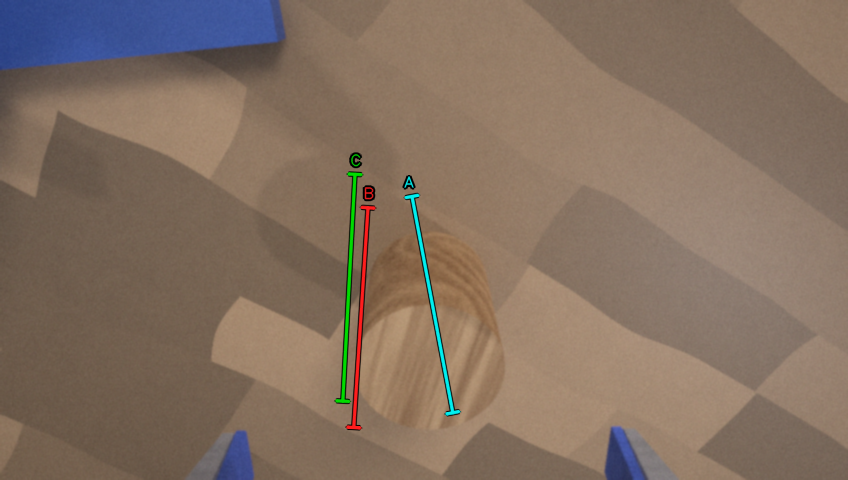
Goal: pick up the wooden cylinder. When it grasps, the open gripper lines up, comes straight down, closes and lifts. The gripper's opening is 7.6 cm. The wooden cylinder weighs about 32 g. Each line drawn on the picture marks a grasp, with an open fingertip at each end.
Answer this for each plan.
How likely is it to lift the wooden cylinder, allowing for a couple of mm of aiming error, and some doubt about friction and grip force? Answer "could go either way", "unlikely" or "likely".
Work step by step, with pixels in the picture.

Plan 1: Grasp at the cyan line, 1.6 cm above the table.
Open fingertips: (411, 196) and (452, 412)
Way in: clear.
The fingers overlap it by 2.9 cm from their tips.
Width at the pads: 3.7 cm
Once gripped, the pads press on it head-on.
Weight: about 32 g
Center of mass: (428, 322), 0.2 cm horizontally from the middle of where it's gripped
The pads can hold that.
Answer: likely
